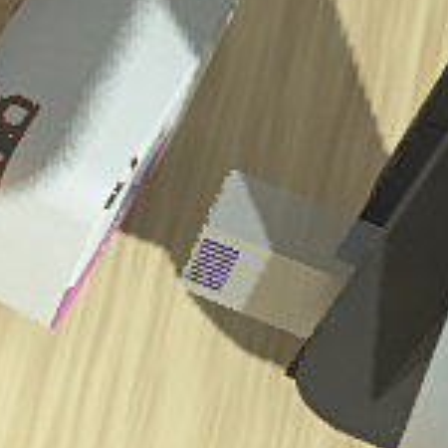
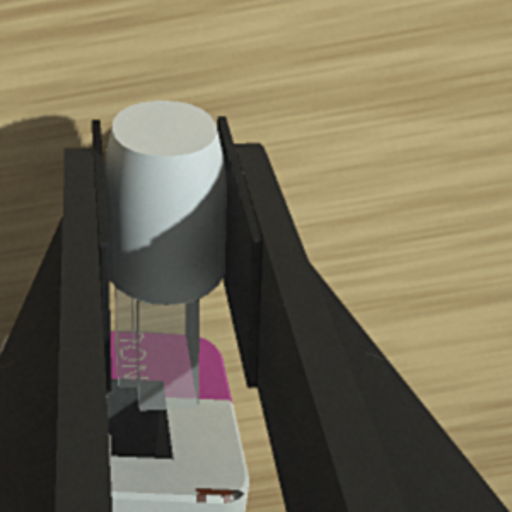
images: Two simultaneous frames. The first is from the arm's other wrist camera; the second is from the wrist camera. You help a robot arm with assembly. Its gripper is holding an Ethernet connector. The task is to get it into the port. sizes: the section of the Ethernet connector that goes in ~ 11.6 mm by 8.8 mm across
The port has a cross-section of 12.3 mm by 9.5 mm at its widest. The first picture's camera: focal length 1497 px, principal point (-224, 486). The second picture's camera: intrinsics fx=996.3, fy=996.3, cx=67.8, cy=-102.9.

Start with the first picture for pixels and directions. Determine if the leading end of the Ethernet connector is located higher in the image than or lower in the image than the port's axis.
lower
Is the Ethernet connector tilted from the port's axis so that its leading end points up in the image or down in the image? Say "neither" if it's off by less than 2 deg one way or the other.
down
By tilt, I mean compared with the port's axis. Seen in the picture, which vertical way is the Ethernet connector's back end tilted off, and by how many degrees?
Up, 6°
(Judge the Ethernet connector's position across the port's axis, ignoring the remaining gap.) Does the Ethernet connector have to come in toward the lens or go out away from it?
out
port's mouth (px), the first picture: (136, 180)
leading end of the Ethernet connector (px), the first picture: (202, 228)
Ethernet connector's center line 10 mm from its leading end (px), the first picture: (302, 269)
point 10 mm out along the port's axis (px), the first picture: (228, 228)
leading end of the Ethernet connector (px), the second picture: (163, 371)
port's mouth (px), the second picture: (138, 416)
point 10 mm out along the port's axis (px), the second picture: (145, 347)
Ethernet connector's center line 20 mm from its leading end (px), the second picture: (163, 228)
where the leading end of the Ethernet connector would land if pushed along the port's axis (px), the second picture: (157, 425)
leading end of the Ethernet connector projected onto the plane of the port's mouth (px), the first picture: (129, 189)
